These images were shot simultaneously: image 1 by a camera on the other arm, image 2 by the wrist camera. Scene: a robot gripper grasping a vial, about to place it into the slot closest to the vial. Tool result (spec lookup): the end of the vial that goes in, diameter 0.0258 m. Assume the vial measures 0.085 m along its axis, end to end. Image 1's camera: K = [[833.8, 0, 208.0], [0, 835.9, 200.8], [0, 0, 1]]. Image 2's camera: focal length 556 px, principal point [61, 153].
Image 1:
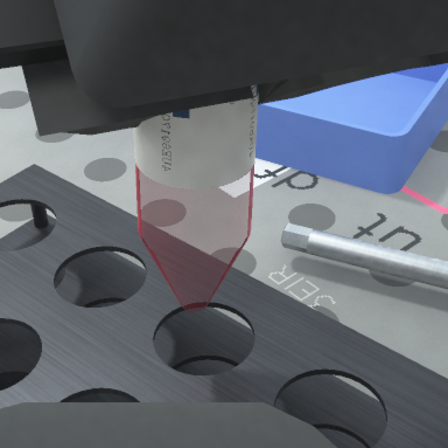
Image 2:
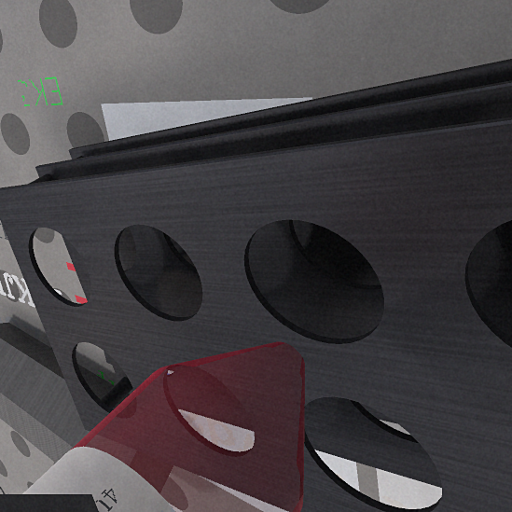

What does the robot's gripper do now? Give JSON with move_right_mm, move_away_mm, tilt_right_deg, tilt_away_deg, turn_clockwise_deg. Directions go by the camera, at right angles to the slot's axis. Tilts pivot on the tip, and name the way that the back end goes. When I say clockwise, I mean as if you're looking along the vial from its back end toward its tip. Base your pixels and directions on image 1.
{"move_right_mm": 2.0, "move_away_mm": 5.2, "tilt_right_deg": -3, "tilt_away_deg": -1, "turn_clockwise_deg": 0}
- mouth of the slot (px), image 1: [203, 337]
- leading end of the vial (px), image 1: [194, 303]
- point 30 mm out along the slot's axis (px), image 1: [199, 247]
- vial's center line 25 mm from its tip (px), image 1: [194, 220]
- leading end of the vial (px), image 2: [286, 358]
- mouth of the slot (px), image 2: [308, 282]
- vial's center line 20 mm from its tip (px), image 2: [226, 431]
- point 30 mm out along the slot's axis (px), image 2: [227, 376]
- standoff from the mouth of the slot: 16.9 mm
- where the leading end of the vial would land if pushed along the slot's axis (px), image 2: [326, 307]
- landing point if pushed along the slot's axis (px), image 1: [197, 351]
